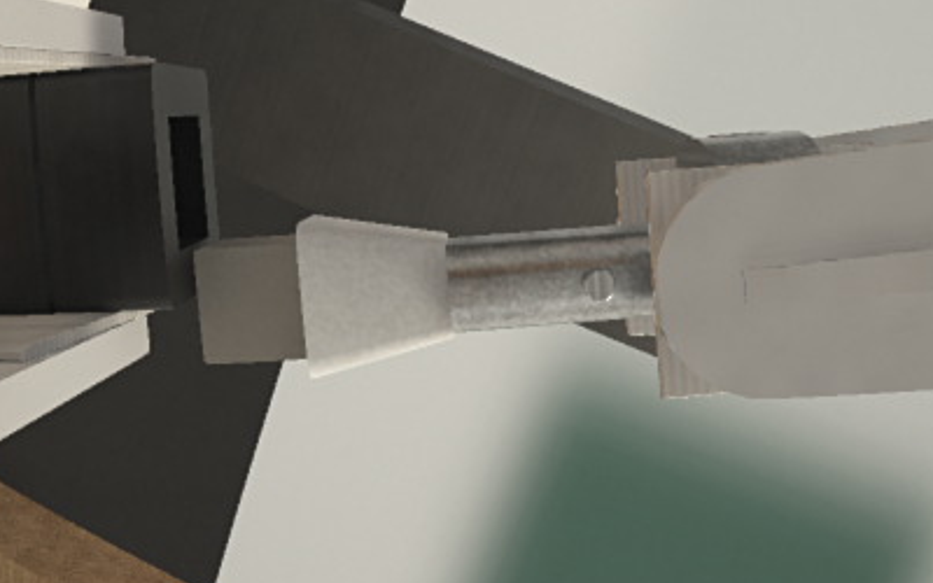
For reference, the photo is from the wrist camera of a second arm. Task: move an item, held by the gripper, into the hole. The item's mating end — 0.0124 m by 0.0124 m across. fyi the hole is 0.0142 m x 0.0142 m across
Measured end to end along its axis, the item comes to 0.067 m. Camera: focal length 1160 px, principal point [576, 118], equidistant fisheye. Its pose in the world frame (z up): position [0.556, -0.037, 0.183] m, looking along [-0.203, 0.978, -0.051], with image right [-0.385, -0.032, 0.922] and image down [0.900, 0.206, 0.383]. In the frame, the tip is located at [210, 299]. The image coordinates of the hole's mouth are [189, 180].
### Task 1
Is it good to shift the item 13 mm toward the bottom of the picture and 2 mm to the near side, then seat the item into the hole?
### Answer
Not yet. That move goes the wrong way. Move the item 13 mm toward the top of the picture and 2 mm to the near side. Then guide it straight in.
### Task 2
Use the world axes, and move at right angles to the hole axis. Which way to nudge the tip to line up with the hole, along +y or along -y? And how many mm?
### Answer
4 mm -y
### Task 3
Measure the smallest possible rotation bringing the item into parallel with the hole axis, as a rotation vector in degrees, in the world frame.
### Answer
[0, 0, 0]
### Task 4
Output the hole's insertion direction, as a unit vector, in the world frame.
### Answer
[0.47, -0.04, -0.88]
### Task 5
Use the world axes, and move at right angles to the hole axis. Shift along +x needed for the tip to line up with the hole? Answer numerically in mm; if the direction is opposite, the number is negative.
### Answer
-12
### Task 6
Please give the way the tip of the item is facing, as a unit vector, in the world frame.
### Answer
[0.47, -0.04, -0.88]
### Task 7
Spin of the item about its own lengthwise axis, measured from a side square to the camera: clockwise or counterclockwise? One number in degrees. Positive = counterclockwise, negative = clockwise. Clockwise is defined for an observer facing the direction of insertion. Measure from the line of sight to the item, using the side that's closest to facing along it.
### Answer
7
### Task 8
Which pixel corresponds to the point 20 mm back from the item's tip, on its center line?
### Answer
[386, 288]
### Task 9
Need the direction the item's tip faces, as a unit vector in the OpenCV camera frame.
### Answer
[-0.99, 0.07, -0.09]
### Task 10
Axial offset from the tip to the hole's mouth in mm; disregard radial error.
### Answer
1 mm
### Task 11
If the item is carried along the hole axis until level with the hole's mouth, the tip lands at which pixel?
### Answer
[203, 299]
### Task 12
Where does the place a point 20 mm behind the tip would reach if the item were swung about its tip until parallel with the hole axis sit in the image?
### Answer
[386, 288]
